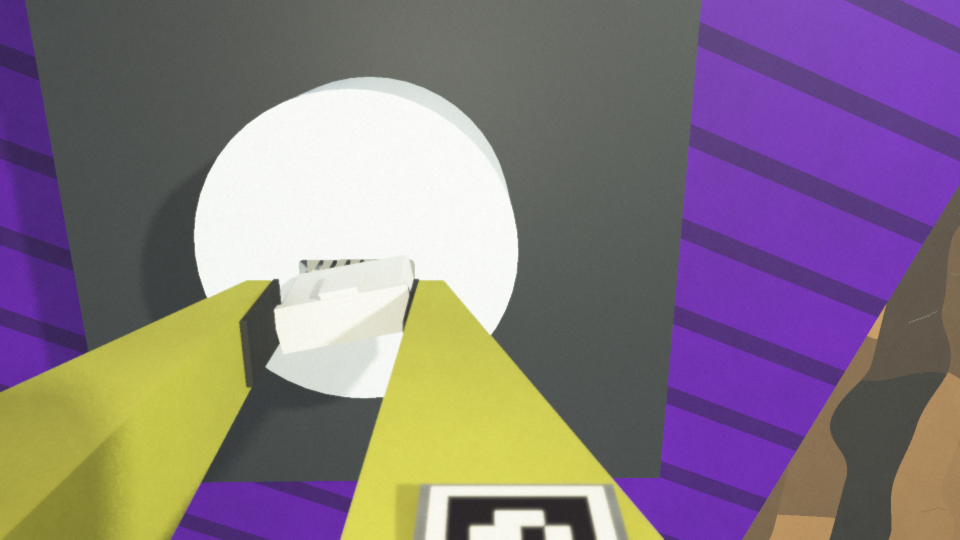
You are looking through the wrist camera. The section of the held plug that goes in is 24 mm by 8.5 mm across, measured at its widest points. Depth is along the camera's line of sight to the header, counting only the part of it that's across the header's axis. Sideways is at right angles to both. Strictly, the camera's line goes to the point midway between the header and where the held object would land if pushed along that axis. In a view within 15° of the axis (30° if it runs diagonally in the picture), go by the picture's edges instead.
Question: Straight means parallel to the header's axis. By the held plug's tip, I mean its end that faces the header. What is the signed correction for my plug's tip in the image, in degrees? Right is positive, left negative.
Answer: 1.6°
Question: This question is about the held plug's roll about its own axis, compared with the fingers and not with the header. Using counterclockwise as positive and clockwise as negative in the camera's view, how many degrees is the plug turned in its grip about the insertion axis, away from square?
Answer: +10.2°
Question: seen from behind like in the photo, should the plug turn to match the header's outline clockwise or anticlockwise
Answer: clockwise
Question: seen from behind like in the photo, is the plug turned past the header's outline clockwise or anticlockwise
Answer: anticlockwise
